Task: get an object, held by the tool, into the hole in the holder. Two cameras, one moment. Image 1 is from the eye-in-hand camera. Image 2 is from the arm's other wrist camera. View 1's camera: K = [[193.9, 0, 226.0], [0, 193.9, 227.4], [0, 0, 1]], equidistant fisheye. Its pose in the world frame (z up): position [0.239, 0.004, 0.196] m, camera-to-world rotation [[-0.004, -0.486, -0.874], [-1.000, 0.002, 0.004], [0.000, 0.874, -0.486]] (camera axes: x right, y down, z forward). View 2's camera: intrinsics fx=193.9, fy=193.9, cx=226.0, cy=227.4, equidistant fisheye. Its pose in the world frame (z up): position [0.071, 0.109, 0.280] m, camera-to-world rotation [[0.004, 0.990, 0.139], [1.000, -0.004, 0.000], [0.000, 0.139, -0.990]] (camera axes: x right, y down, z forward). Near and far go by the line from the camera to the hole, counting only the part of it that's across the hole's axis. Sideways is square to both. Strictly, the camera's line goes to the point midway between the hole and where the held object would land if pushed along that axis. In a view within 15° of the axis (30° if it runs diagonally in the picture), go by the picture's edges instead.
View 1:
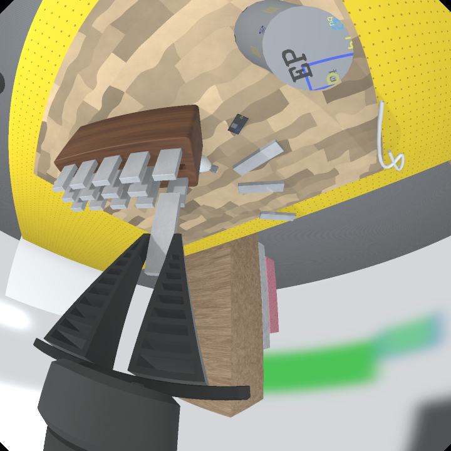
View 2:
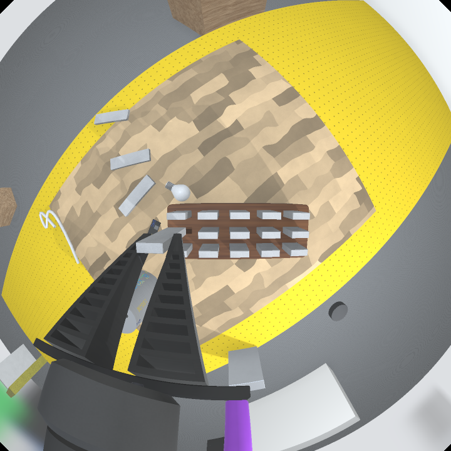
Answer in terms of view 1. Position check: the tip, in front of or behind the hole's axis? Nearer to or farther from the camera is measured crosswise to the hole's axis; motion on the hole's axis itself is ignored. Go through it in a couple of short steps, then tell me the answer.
View 1: tip at [170, 194], hole at [175, 167]
View 2: tip at [176, 230], hole at [183, 230]
Let g be the gap along the axis, d the offset away from view 1's camera, and s the offset to the right in view 1
s ≈ 1.7 mm
In view 1 it looks 26.3 mm out along the axis: 0.7 g + 0.71 d = 26.3
In view 2 it looks 6.2 mm out along the axis: 0.27 g - 0.79 d + 0.55 s = 6.2
Solving: g = 32.9 mm, d = 4.6 mm
Final answer: Behind

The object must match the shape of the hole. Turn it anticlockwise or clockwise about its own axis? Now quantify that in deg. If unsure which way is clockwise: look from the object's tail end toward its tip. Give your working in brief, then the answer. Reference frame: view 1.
Across its tip, its midline runs from [161, 195] to [180, 194]
Matched to the hole, that would run from [161, 195] to [180, 194]
So it's rolled about 0°
Final answer: 0 degrees
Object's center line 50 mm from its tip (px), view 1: [162, 243]
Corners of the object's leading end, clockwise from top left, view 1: [160, 193], [180, 192], [181, 196], [162, 197]
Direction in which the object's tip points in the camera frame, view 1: [0.00, -0.87, 0.49]
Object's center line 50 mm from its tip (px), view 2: [161, 240]
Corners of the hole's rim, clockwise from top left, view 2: [175, 227], [191, 227], [192, 233], [175, 233]
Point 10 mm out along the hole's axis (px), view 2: [181, 231]
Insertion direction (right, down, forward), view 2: [0.00, -0.14, 0.99]
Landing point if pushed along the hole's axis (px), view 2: [183, 226]
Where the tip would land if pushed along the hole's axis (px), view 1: [176, 170]
